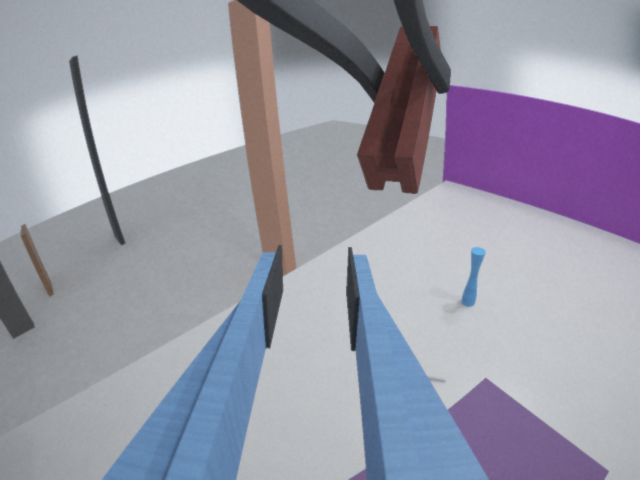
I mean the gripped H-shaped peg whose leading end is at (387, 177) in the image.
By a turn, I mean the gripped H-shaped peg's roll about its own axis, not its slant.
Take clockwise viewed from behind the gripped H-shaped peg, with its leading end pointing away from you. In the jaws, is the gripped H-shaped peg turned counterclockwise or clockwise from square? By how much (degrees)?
20.2° counterclockwise
